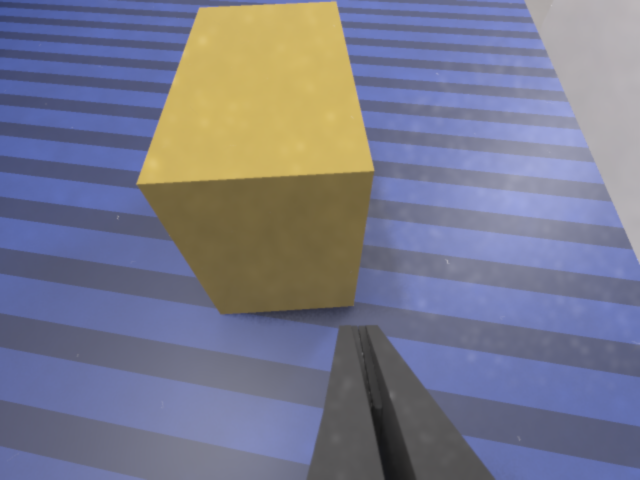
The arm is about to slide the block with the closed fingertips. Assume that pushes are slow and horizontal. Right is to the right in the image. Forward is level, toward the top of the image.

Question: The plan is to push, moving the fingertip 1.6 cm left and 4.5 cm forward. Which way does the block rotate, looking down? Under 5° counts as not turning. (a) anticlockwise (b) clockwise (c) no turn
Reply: c

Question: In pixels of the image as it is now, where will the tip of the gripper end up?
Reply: (308, 225)

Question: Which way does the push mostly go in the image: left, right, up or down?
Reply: up

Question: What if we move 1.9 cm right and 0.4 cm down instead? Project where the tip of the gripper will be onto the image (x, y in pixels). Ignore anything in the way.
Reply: (417, 345)
